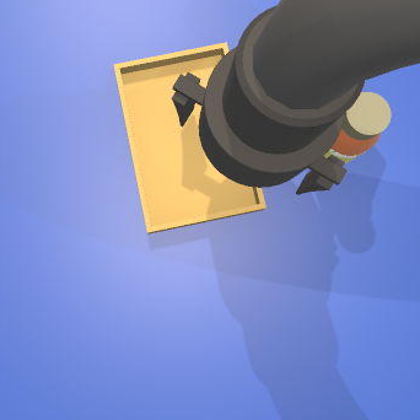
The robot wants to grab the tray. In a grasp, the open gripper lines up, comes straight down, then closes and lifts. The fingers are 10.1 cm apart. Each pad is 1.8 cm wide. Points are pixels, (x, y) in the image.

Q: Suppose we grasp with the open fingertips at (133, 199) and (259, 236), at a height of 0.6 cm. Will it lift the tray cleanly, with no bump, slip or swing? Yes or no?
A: No
